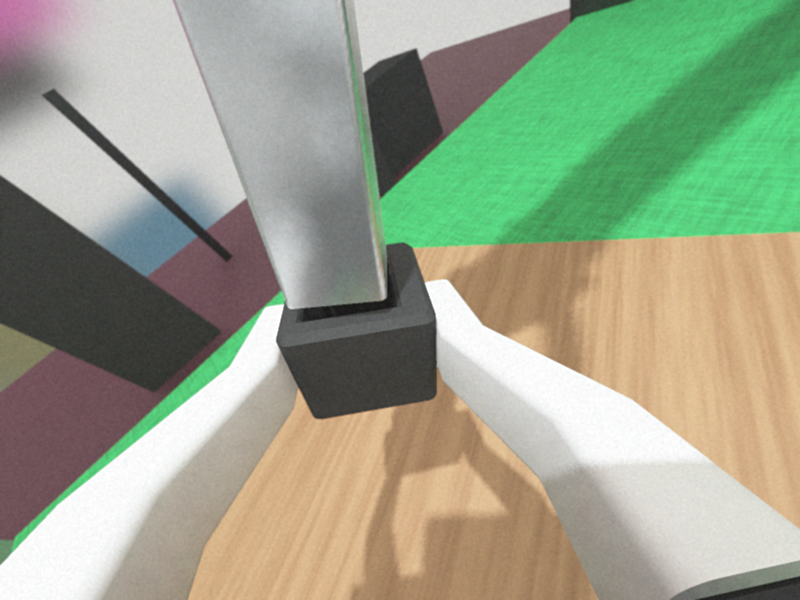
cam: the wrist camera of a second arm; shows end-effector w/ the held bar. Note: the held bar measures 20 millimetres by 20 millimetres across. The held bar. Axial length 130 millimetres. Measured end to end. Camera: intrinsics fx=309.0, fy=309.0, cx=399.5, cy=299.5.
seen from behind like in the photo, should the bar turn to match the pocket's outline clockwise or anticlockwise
anticlockwise

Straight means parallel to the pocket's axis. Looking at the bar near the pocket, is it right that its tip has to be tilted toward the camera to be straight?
No

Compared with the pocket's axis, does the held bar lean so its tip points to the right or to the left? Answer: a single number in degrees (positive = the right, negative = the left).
-0.8

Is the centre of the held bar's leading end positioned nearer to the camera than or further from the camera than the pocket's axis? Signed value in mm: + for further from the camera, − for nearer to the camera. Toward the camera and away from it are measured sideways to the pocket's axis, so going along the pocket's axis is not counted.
-2.6

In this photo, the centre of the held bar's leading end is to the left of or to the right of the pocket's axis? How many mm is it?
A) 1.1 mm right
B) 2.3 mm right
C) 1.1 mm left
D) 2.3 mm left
C

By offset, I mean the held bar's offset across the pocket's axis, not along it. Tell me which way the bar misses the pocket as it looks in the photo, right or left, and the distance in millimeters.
Left, 1.1 millimeters

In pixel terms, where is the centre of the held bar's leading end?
(342, 278)

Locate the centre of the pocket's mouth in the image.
(348, 283)

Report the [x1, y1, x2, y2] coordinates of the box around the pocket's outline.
[300, 255, 397, 319]

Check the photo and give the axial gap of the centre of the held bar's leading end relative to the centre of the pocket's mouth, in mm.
3.6 mm

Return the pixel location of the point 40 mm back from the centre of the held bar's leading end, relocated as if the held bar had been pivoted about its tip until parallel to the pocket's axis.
(283, 45)
